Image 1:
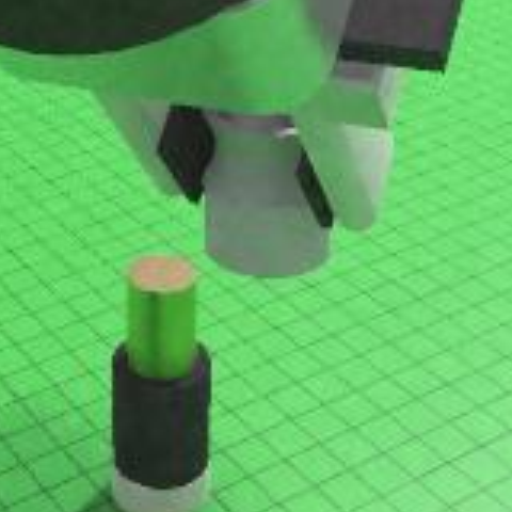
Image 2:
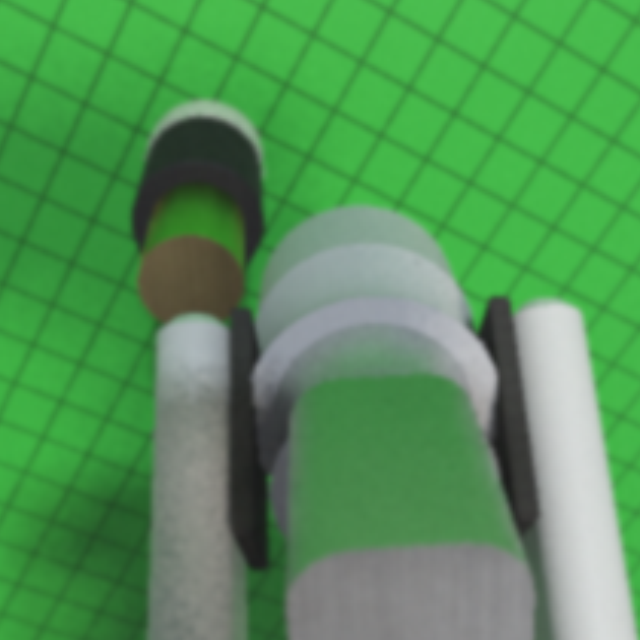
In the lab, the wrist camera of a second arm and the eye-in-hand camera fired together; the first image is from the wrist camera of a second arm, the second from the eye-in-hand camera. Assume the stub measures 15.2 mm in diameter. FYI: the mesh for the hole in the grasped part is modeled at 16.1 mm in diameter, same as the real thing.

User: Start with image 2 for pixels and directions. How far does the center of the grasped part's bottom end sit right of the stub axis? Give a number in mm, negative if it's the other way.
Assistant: 22.8
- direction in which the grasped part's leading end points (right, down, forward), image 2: [-0.04, -0.40, 0.91]
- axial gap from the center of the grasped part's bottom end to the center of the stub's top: 11.2 mm
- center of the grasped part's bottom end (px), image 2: [357, 297]
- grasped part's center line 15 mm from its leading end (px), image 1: [268, 181]
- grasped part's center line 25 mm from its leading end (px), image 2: [369, 386]
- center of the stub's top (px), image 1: [162, 272]
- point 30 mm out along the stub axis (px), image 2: [178, 394]
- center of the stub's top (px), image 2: [191, 283]
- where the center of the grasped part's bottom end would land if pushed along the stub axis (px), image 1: [265, 294]
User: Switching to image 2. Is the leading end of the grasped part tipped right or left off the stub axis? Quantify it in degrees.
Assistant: 3° right
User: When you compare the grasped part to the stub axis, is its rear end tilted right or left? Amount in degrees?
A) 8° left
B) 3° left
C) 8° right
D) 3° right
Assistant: B
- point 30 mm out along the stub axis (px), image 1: [162, 148]
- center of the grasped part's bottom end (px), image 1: [267, 248]
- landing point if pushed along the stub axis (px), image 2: [348, 262]
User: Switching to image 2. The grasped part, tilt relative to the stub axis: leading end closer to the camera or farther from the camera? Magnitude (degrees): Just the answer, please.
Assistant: 3° farther
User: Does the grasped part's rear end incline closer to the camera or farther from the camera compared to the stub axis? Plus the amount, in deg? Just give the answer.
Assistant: 3° closer
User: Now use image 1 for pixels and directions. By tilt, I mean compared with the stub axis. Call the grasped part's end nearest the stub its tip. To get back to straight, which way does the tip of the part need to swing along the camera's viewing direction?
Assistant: Away from the camera
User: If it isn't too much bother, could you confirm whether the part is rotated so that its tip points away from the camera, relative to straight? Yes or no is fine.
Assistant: No
